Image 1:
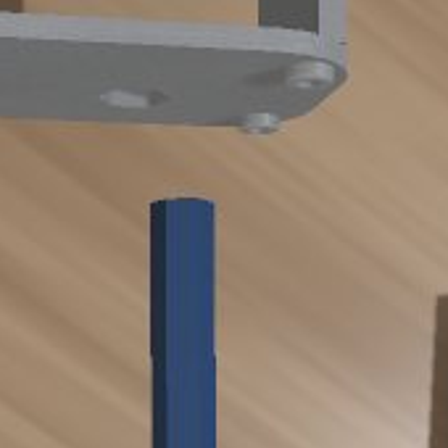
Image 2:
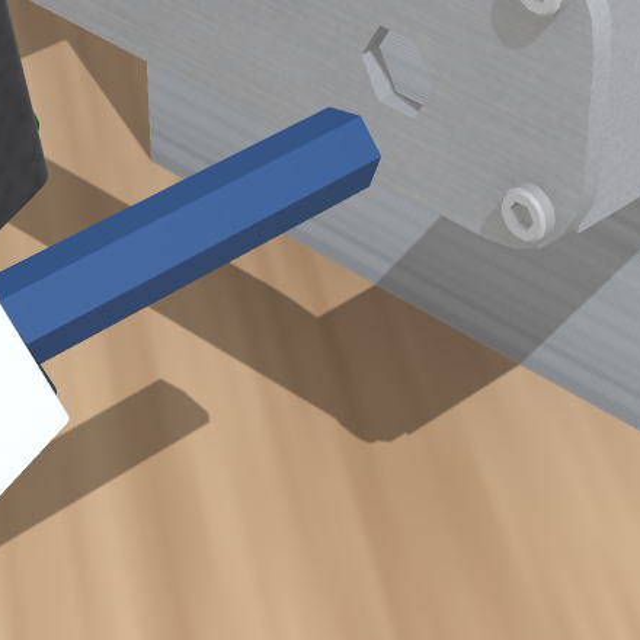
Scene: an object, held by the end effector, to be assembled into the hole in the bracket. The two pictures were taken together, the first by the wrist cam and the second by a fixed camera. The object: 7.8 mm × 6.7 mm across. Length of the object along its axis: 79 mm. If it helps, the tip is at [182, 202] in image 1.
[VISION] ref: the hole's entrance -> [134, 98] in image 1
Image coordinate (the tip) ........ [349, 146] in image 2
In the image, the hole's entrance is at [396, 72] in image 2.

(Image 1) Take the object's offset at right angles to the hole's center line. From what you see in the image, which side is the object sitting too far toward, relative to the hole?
The right
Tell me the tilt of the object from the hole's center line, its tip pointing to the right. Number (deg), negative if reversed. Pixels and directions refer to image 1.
0
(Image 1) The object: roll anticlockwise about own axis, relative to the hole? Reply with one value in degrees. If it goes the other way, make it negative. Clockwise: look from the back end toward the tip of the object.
10
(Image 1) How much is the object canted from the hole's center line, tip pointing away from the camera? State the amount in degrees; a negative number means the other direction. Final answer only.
0
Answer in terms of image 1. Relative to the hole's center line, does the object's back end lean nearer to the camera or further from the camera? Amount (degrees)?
0°
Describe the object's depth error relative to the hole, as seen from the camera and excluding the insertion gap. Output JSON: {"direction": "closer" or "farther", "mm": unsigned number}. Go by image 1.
{"direction": "farther", "mm": 1}
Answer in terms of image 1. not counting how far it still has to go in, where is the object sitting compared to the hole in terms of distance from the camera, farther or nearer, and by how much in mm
farther, 1 mm
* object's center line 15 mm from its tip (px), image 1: [183, 327]
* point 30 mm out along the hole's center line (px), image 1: [134, 350]
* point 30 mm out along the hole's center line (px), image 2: [151, 194]
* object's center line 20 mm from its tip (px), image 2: [179, 234]
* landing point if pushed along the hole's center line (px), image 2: [443, 98]
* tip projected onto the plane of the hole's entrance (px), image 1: [182, 101]
